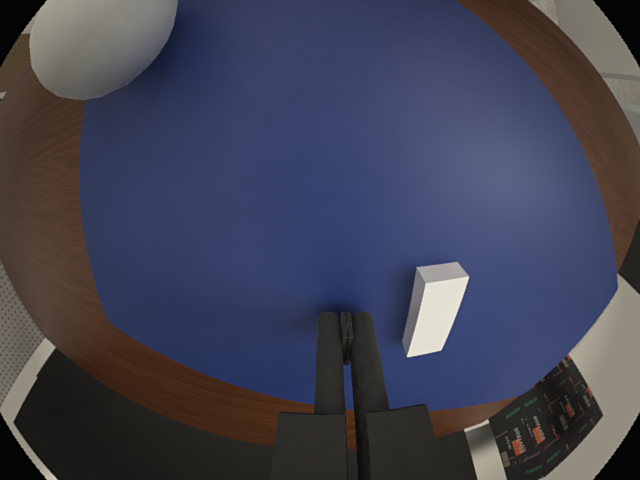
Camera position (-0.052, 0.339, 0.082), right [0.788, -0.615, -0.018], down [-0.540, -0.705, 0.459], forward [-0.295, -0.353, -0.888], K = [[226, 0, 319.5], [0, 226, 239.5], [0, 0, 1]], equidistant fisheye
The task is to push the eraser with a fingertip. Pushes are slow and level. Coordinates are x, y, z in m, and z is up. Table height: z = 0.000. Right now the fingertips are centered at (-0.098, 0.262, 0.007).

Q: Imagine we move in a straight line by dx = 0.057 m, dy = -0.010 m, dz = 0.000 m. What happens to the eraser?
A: It slides, and turns clockwise by about 45° (seen from above).

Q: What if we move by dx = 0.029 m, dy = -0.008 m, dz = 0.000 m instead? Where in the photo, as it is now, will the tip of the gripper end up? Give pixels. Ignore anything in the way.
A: (401, 309)
